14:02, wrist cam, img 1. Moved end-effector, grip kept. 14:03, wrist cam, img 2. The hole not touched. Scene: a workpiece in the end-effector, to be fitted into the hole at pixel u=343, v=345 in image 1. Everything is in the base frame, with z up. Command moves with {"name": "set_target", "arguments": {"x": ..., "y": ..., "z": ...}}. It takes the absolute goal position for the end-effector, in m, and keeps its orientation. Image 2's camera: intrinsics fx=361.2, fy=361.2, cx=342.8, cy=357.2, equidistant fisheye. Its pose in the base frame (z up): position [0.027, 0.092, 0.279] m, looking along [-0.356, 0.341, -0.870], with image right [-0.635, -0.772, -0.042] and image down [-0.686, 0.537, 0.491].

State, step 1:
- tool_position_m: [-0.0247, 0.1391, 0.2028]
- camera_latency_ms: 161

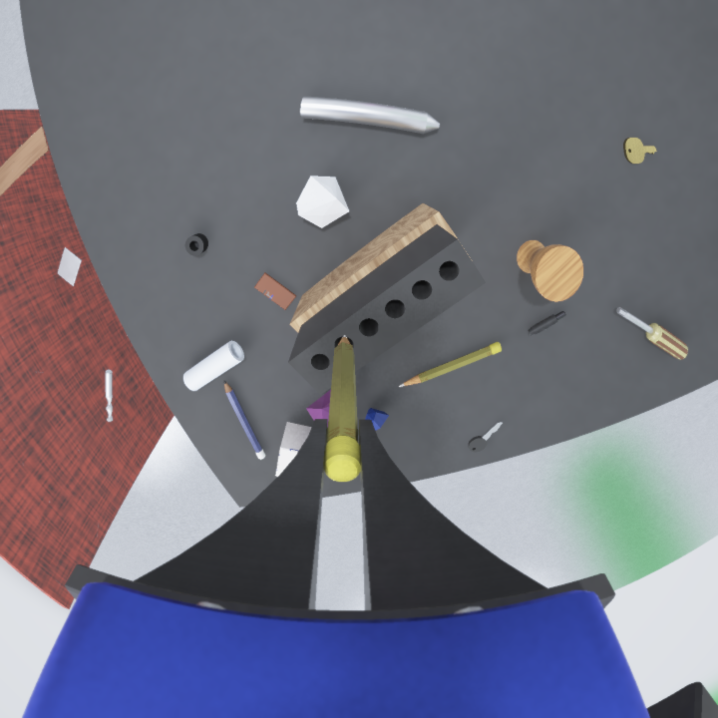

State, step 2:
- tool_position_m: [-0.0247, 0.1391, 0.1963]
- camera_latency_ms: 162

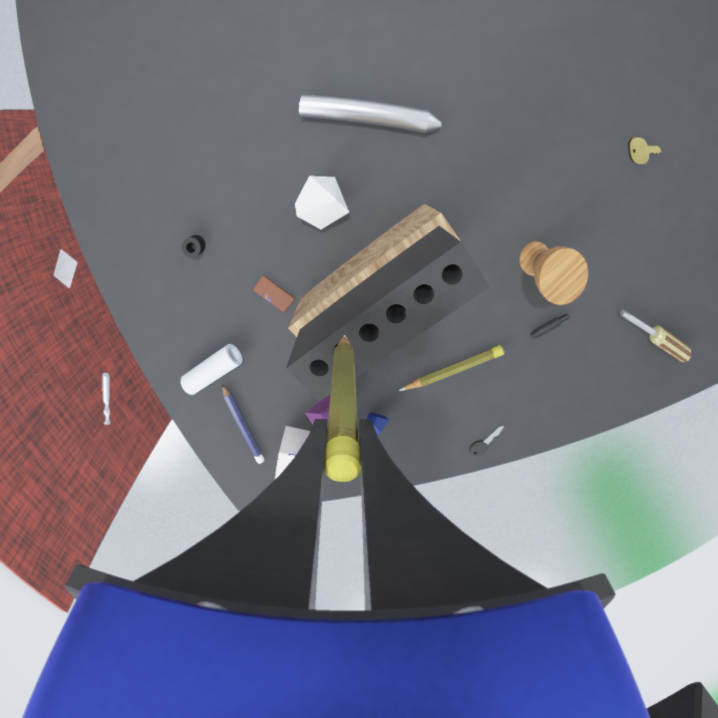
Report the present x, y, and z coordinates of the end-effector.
[-0.0247, 0.1391, 0.1963]
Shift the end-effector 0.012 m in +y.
{"name": "set_target", "arguments": {"x": -0.0247, "y": 0.1511, "z": 0.1963}}
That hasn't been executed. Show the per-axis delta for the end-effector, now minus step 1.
[0.0000, 0.0000, -0.0065]
